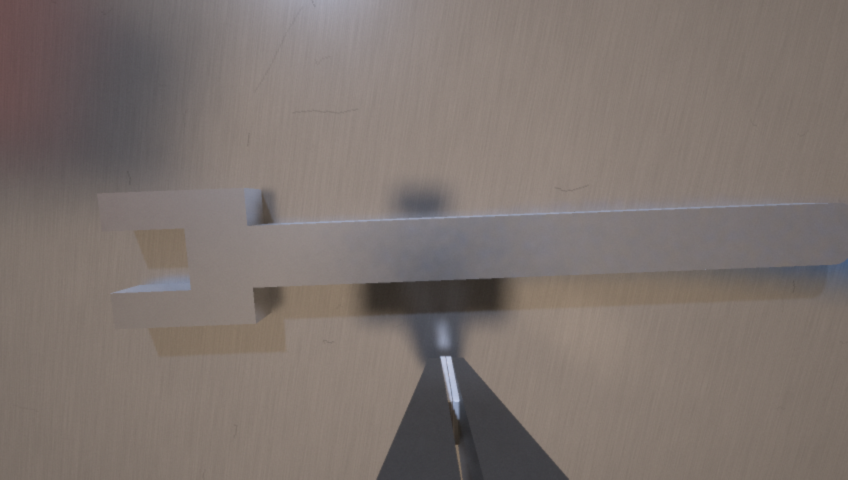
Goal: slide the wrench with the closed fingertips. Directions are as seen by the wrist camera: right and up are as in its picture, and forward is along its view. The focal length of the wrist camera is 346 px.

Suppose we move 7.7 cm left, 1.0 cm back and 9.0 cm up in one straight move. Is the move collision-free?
No

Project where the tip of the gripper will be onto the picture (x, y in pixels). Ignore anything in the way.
(251, 153)

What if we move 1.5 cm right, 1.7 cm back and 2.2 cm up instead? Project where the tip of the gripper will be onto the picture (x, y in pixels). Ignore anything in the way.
(489, 332)
